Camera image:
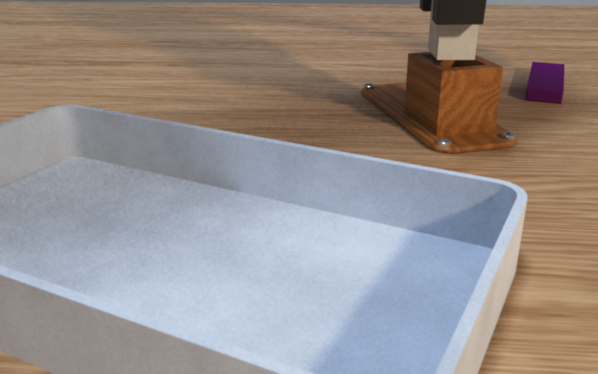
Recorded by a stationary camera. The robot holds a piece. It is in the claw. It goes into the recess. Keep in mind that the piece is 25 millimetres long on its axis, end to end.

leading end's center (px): (450, 54)
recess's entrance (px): (453, 59)
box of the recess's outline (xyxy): [422, 52, 487, 67]
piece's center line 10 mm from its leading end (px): (452, 29)
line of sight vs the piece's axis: 77.4°
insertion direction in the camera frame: [0.01, 0.91, 0.42]
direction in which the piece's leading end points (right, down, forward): [0.01, 0.91, 0.42]
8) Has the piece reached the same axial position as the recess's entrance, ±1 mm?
no
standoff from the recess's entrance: 3.4 mm
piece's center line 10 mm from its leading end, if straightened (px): (452, 29)
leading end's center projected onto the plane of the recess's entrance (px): (449, 62)
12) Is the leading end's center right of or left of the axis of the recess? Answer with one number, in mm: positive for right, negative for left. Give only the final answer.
-1.5
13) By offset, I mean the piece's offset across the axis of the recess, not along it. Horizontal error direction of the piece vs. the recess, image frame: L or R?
L
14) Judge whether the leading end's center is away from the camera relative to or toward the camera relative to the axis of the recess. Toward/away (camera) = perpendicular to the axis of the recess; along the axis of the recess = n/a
toward
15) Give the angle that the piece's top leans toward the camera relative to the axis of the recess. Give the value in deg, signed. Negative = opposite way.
0.0
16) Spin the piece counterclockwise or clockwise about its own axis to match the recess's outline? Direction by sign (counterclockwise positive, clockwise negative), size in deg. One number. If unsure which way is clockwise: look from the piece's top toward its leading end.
+15.3
